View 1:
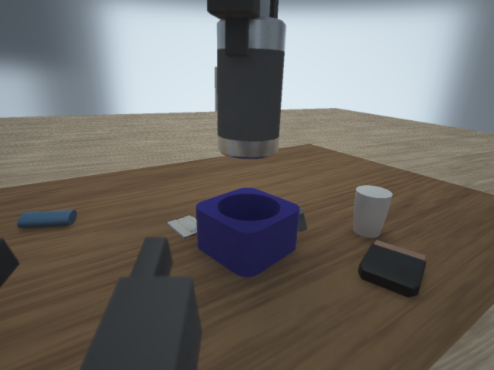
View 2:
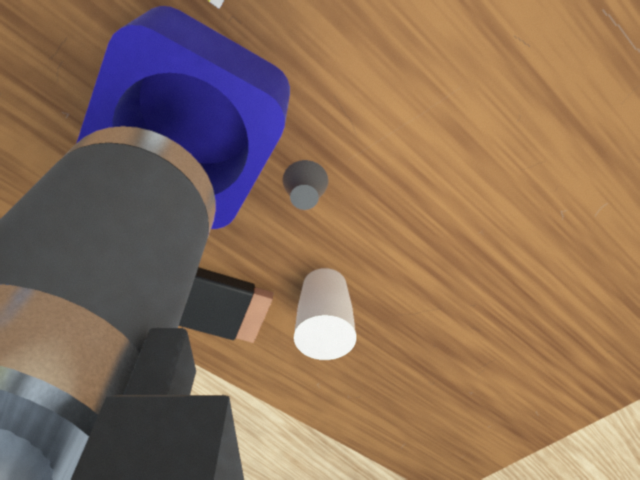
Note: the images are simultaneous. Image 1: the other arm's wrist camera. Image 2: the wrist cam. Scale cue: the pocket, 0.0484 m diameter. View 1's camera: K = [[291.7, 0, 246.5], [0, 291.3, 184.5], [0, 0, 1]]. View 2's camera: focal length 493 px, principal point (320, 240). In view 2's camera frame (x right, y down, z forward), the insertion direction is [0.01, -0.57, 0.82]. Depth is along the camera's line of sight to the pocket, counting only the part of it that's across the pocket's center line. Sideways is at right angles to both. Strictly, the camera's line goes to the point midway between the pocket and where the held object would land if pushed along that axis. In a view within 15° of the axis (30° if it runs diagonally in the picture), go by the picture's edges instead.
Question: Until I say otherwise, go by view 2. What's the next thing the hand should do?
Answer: It's lined up and straight, so push it straight in.
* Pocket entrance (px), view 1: (248, 205)
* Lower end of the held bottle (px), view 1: (247, 151)
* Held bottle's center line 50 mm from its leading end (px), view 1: (250, 76)
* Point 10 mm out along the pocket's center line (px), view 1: (249, 193)
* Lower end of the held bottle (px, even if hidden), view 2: (142, 194)
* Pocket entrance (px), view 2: (181, 140)
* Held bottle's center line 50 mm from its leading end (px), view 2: (68, 316)
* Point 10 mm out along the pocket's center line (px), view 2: (174, 152)
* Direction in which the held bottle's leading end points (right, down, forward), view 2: [0.00, -0.57, 0.82]
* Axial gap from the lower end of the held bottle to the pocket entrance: 42.5 mm
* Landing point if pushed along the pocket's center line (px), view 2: (178, 136)
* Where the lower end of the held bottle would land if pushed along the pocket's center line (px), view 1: (246, 206)
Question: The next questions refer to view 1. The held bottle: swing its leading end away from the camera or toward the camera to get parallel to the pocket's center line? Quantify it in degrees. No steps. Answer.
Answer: 0 deg
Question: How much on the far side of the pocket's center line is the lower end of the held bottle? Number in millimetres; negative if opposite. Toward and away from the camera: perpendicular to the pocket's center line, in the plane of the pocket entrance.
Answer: -0.5
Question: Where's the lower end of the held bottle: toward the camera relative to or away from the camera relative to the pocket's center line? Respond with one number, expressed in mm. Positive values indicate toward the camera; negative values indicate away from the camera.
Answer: 0.5
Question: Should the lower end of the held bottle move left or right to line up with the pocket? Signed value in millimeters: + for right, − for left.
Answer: 1.9
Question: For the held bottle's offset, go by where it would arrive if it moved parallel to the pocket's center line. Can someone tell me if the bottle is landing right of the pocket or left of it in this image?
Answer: It's landing left of it.
